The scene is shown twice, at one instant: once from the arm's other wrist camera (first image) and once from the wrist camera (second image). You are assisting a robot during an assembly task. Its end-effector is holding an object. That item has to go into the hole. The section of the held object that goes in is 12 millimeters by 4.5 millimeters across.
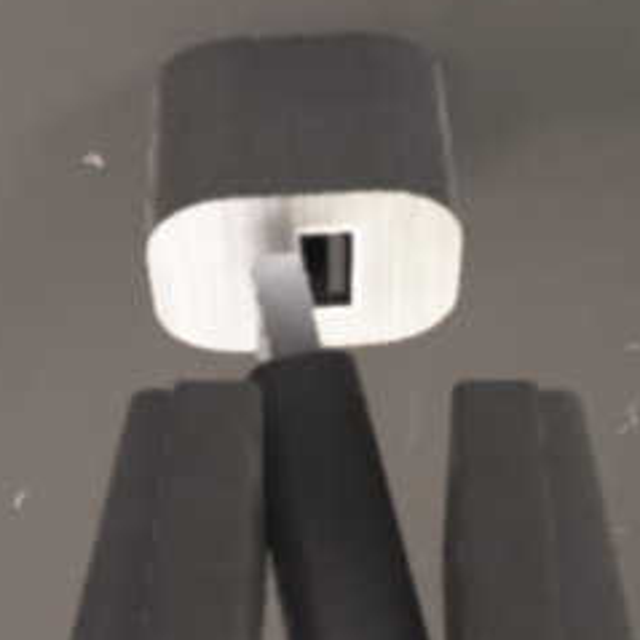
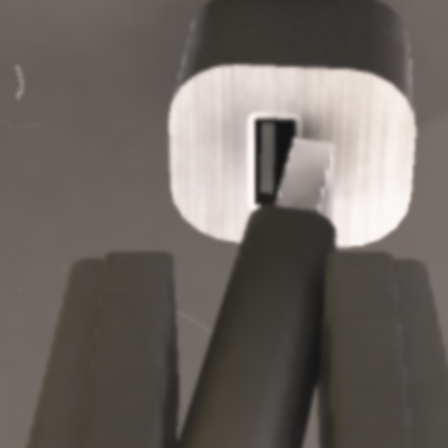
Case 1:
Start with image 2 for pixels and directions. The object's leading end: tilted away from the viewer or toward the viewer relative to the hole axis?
toward

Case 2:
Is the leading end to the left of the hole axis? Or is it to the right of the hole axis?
right

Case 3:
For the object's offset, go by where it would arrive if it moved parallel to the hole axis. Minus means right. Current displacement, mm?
-4.6 mm

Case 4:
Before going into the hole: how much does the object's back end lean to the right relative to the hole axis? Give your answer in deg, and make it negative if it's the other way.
-8

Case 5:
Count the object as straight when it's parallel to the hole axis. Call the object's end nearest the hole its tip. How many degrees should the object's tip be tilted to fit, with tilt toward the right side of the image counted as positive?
-8°
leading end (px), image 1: (277, 299)
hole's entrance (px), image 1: (327, 270)
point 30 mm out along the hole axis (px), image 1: (346, 593)
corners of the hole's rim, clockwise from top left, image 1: (298, 232), (354, 229), (354, 306), (301, 309)
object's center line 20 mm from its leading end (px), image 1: (320, 488)
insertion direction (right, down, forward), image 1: [-0.09, -0.75, 0.66]
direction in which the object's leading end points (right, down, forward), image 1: [-0.23, -0.64, 0.73]
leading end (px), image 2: (313, 179)
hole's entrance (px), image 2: (274, 162)
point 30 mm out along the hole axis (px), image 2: (255, 349)
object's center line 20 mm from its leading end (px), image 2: (277, 316)
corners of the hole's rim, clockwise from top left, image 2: (253, 116), (297, 118), (294, 207), (253, 205)
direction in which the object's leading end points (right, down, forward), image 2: [0.19, -0.56, 0.81]
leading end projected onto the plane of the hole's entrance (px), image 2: (314, 165)
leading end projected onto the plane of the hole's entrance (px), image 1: (276, 273)

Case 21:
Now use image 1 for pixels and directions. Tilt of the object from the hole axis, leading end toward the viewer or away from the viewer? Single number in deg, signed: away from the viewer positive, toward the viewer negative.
8

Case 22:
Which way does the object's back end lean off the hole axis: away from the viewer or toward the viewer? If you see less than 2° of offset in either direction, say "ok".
toward
